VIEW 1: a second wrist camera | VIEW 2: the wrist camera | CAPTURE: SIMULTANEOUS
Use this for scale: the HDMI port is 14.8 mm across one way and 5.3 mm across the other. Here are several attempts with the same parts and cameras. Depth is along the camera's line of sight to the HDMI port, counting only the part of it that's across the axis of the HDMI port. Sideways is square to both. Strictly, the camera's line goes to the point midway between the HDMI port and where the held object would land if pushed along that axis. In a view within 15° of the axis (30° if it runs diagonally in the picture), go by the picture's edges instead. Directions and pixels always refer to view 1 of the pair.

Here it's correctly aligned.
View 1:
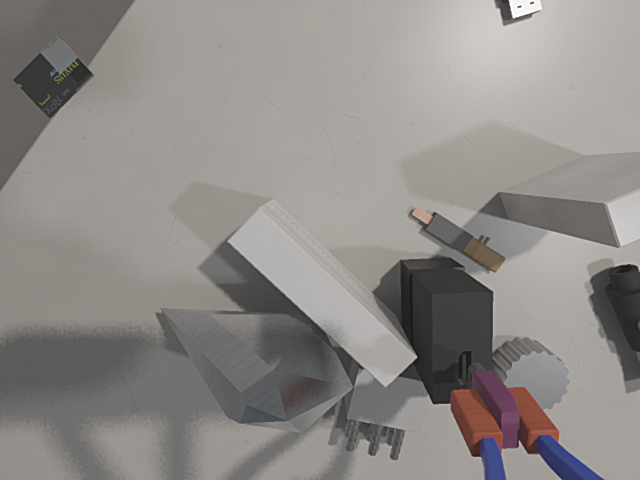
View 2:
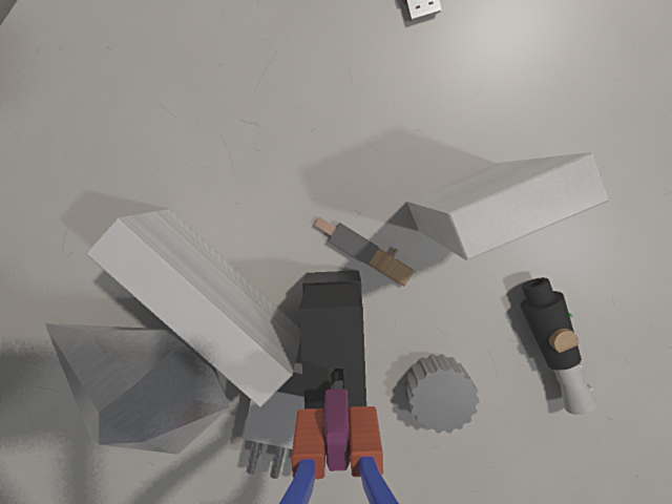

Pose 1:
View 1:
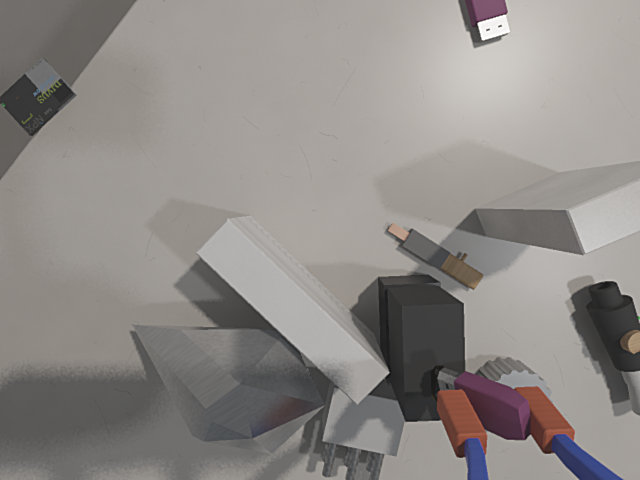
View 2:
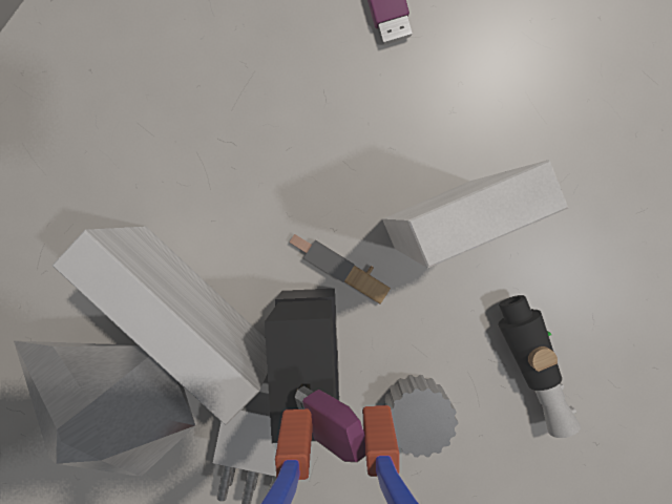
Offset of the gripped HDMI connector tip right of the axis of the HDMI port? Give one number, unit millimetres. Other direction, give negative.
+0.3
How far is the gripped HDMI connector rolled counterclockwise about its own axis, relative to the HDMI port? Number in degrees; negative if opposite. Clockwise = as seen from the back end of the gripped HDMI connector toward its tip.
+14.7
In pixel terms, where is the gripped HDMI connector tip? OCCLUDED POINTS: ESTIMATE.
(443,386)
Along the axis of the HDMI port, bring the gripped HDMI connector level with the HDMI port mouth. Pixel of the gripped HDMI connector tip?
(438,379)
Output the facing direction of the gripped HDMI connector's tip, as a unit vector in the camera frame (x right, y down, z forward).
[-0.57, -0.04, 0.82]

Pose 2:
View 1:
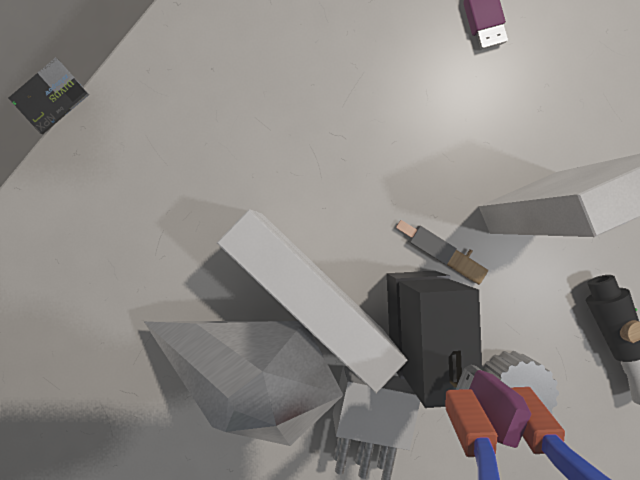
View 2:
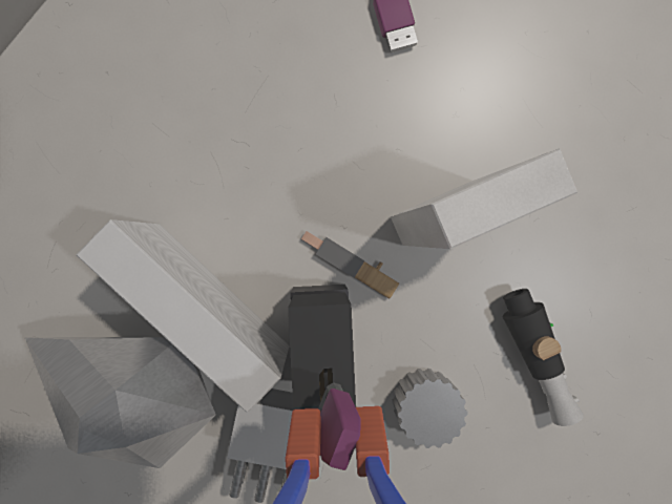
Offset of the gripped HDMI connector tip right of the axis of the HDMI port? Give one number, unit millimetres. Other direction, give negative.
+0.3
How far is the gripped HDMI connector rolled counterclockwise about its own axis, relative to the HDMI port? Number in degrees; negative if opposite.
-23.6
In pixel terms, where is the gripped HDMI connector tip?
(464,381)
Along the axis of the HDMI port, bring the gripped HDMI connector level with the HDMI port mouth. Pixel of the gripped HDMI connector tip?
(455,373)
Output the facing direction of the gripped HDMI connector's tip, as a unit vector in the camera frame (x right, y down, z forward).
[-0.18, -0.12, 0.98]
